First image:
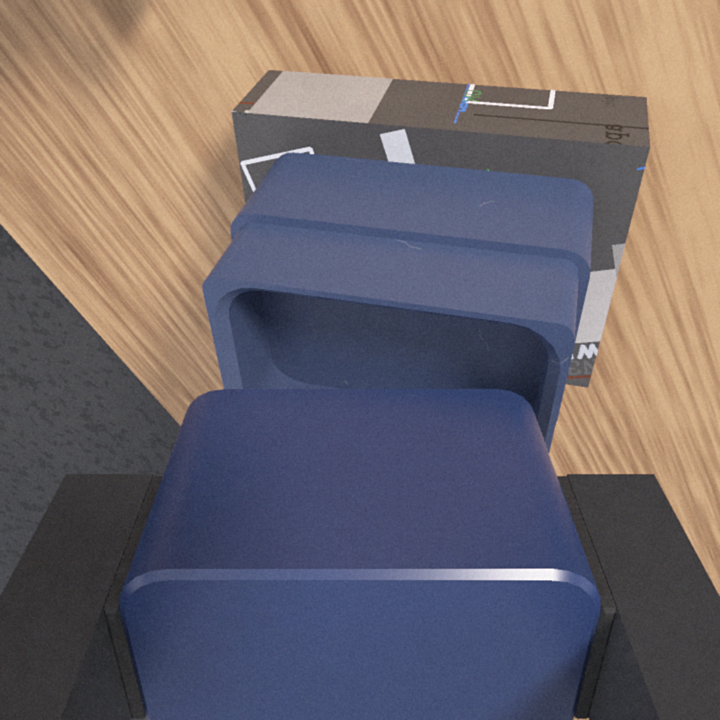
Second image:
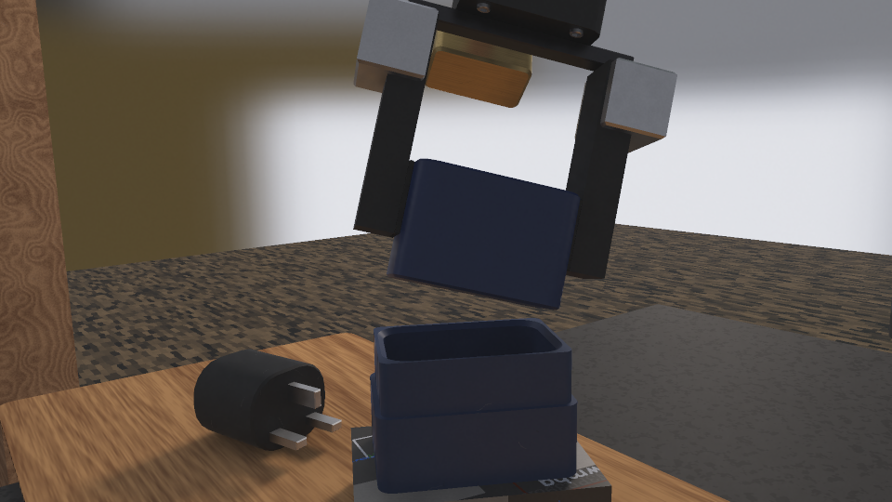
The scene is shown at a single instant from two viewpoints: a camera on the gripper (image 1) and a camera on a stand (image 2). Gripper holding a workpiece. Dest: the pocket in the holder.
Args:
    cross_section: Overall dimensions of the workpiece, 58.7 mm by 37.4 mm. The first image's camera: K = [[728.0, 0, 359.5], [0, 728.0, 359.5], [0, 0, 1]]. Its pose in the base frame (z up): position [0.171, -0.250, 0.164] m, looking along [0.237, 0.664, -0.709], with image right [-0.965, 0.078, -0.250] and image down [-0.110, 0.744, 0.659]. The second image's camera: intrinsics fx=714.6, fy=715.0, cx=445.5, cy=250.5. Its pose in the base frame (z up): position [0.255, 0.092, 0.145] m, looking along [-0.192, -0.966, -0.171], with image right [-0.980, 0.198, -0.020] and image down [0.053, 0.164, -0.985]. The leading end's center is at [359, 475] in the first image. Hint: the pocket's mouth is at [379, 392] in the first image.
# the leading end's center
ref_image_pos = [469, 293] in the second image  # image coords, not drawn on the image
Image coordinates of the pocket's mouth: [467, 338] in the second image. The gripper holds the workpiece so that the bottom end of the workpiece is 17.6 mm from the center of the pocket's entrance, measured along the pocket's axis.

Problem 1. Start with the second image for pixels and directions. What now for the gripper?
Swing the workpiece's back end 12° to the left and 14° nearer to the camera, pivoting on its leading end. Shift the workpiece 1.1 mm to the left and 3.2 mm further from the camera. Then guide it straight in.
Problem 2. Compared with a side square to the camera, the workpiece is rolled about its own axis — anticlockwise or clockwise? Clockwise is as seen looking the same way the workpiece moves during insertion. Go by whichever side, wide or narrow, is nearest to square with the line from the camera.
Anticlockwise
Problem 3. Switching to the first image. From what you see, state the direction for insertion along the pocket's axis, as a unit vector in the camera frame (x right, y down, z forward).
[0.25, -0.66, 0.71]
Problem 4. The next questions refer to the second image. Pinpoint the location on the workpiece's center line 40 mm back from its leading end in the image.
[491, 183]
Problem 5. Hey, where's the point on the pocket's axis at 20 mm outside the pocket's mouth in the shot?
[466, 284]
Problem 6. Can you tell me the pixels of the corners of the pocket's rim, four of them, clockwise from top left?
[381, 329], [532, 320], [562, 349], [388, 360]
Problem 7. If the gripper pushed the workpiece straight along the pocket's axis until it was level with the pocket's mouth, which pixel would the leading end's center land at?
[470, 341]
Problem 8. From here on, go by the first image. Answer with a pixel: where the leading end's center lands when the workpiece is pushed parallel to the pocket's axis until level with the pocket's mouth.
[382, 404]
